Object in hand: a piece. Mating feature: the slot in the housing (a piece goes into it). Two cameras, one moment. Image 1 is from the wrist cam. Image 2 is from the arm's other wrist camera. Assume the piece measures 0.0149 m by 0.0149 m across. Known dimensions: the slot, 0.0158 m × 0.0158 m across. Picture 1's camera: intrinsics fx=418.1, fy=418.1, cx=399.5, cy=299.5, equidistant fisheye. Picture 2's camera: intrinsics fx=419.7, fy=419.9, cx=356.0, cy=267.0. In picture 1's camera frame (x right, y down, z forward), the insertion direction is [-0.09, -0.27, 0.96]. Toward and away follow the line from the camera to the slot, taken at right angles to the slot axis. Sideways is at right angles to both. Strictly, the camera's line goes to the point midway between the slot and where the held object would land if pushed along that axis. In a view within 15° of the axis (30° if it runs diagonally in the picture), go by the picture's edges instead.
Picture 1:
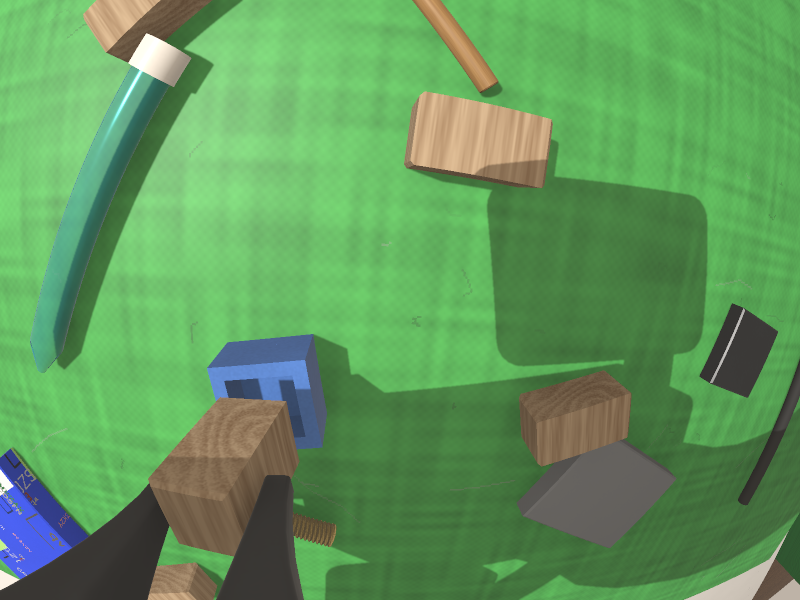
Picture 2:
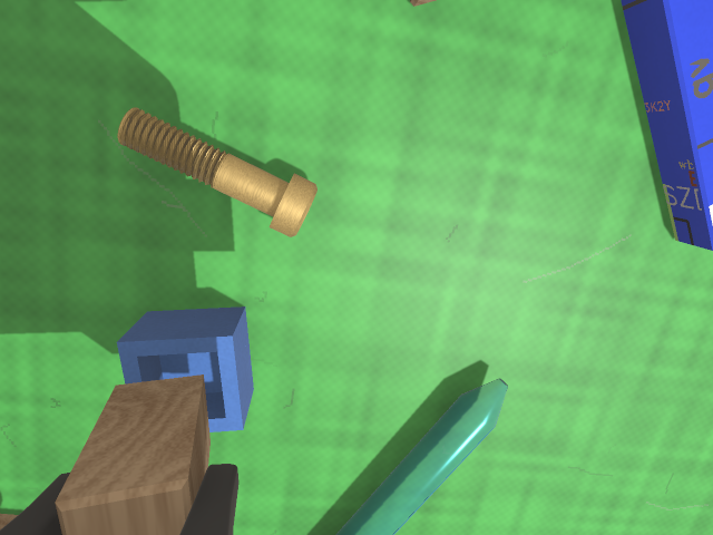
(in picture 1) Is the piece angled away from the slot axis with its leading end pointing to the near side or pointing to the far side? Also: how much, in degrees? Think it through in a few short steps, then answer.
If it were straight, the piece would be seen about 36° from end-on
It's seen about 42° from end-on
Its tail end leans 42 - 36 = 6° to the far side, so its leading end points to the near side
=> near side, 6°
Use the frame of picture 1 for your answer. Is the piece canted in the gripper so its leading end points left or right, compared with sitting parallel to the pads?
right
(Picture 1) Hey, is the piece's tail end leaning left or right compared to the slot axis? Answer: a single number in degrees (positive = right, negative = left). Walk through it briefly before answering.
Leading end at (260, 428)
20 mm back along its center line: (219, 491)
If it were straight, that would be at (237, 491)
The difference has a component of 17.2 px left
At about 5.93 px/mm, that's 17.2 / 5.93 = 2.9 mm
Its tail end leans asin(2.9 / 20) = 8° that way, so its leading end points right
=> -8
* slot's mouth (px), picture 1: (265, 409)
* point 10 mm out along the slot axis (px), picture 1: (255, 434)
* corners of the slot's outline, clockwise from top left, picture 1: (224, 380), (292, 375), (305, 436), (241, 440)
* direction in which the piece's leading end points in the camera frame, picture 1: [0.09, -0.30, 0.95]
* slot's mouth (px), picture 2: (182, 388)
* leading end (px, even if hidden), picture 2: (166, 412)
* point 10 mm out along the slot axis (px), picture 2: (166, 418)
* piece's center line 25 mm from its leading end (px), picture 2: (136, 520)
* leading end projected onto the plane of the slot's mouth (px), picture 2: (179, 389)
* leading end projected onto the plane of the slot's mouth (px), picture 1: (268, 409)
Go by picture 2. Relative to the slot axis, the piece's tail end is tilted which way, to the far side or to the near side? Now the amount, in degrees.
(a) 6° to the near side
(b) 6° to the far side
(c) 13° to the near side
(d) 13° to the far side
a
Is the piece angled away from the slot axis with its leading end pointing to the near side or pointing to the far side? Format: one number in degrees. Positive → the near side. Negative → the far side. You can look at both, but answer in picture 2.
-6
